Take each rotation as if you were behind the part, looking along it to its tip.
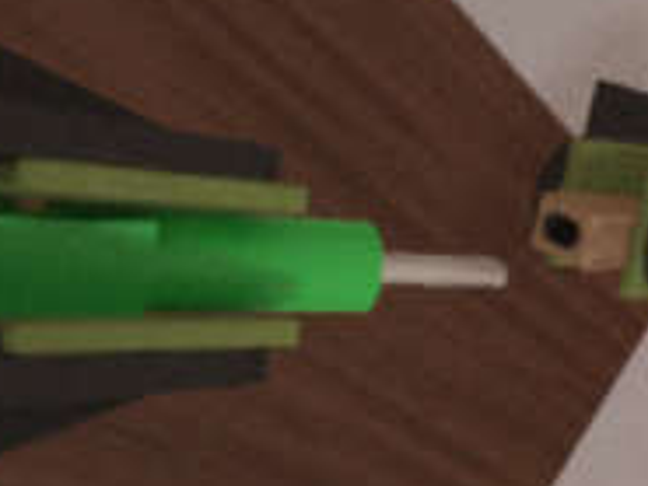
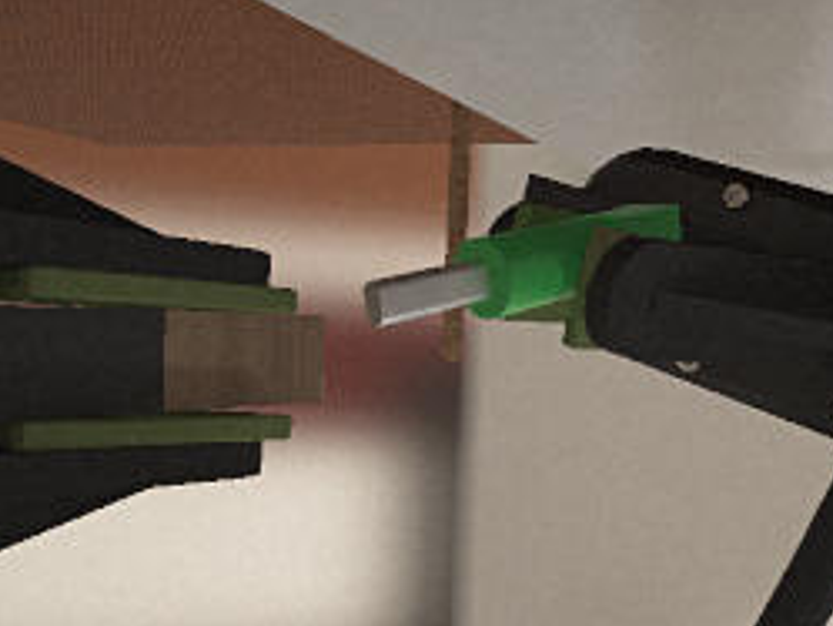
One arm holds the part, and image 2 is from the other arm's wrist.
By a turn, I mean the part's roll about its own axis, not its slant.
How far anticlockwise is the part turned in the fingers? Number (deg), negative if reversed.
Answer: -14
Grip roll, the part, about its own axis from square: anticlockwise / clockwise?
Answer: clockwise
